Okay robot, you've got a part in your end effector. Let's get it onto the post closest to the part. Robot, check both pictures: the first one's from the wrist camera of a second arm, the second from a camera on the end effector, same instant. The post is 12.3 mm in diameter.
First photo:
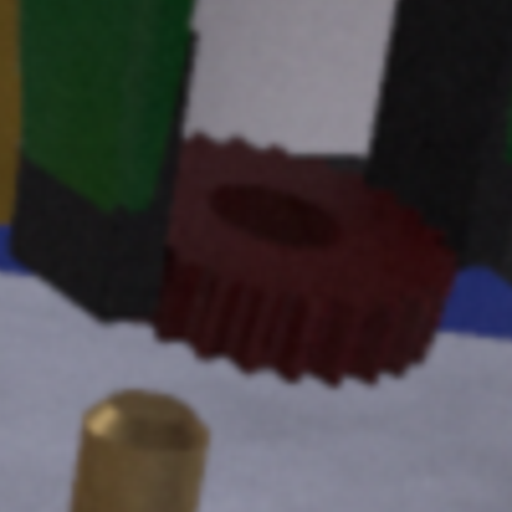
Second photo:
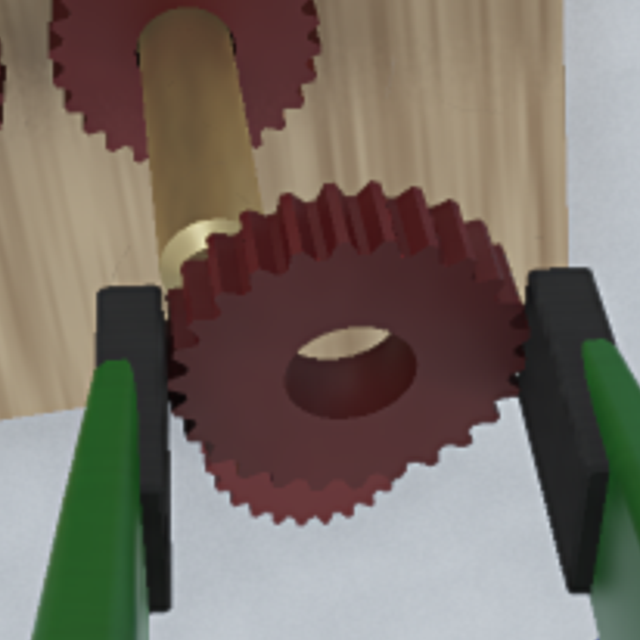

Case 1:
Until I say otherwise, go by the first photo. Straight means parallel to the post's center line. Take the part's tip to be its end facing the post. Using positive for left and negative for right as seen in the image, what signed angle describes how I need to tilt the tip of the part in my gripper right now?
-7°

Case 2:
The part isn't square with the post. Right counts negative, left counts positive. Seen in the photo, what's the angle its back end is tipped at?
-7°

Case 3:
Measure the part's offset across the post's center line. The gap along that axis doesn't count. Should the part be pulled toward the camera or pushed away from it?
pulled

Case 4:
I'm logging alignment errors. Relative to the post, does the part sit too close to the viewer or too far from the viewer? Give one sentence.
It sits too far from the viewer.

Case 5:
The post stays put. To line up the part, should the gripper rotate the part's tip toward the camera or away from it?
Rotate the tip 6° toward the camera.

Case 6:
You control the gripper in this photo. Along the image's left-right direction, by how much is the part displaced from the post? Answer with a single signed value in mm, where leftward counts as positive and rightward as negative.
-7.8 mm

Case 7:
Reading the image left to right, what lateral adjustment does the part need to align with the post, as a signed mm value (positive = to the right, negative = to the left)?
-7.8 mm
